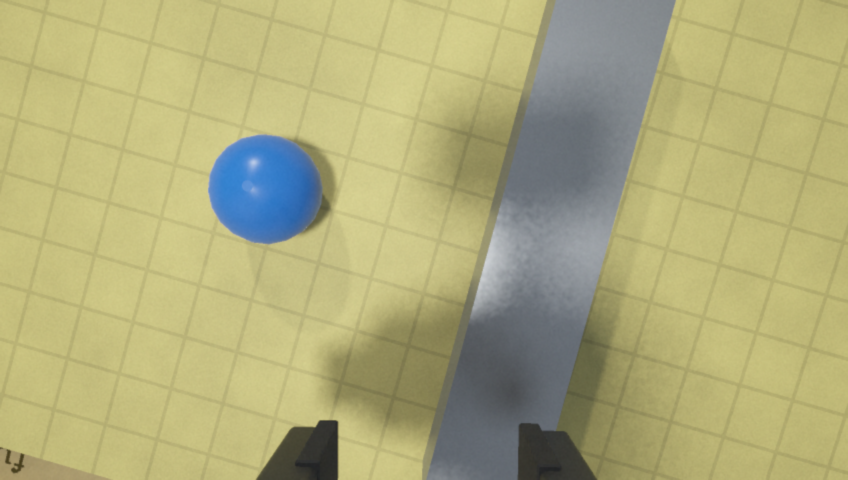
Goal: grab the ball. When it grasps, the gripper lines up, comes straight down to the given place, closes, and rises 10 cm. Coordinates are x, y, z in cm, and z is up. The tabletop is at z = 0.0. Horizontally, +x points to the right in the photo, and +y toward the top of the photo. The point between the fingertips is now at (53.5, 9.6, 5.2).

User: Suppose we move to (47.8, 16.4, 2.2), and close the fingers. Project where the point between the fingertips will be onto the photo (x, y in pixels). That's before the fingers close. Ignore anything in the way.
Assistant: (265, 219)

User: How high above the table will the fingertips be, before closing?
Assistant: 2.2 cm

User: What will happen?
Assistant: It's held firmly, and lifts cleanly.

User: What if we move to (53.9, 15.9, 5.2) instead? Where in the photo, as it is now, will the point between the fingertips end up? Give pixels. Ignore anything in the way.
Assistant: (440, 238)

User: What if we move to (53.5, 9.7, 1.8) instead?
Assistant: (428, 407)
